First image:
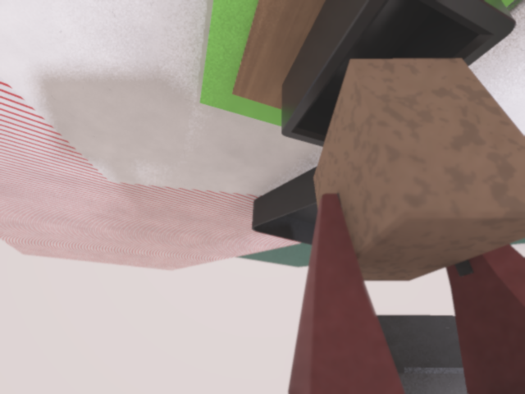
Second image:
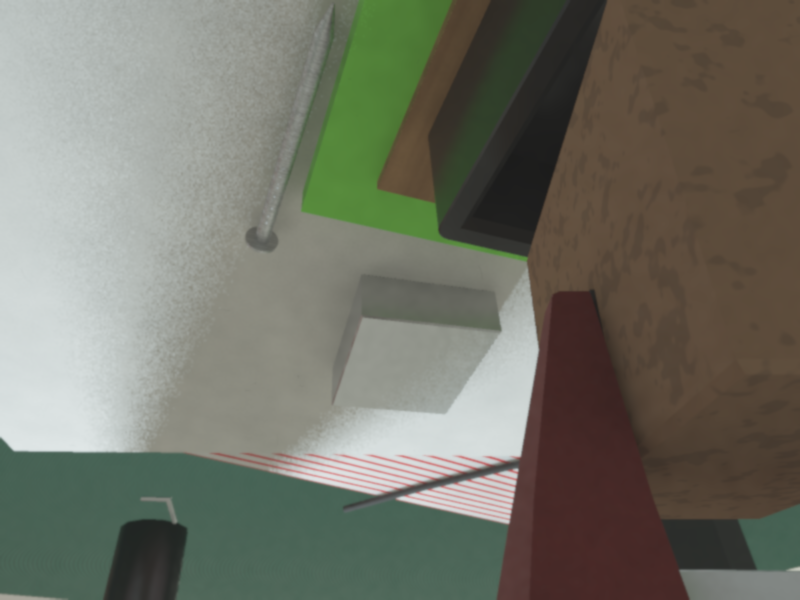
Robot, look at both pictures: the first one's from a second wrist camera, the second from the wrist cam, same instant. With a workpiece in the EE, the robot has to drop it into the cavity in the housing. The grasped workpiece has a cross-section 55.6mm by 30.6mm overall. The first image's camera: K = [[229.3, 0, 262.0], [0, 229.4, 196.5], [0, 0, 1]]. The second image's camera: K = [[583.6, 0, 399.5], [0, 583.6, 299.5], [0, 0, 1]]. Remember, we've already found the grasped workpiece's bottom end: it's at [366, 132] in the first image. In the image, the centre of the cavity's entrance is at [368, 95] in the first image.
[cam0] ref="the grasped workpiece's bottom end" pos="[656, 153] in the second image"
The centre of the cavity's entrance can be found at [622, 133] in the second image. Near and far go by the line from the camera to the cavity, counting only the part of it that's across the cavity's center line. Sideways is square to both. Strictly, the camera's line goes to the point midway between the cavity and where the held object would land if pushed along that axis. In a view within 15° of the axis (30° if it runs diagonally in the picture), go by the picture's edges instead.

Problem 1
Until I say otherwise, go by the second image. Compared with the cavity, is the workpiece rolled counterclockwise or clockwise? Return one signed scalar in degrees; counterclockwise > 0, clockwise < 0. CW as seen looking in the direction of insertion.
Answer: 20

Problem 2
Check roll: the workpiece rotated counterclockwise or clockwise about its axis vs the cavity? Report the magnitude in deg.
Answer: 20 degrees counterclockwise

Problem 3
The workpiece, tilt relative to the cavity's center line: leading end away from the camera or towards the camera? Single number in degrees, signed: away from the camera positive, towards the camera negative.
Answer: -4

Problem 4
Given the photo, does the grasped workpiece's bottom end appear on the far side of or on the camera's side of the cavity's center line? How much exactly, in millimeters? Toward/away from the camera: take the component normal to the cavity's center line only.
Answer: 5 mm to the camera's side

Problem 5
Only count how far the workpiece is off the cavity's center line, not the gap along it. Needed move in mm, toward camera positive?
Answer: -5 mm
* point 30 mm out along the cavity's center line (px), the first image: [381, 161]
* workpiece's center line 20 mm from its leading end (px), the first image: [380, 175]
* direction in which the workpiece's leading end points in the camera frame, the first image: [0.00, -0.86, 0.52]
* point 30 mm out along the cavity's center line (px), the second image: [679, 260]
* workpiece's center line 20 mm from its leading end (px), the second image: [689, 259]
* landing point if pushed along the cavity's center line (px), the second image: [632, 104]
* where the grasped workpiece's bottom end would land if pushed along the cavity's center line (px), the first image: [362, 107]

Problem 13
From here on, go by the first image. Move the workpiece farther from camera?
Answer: No

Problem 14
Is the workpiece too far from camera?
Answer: Yes
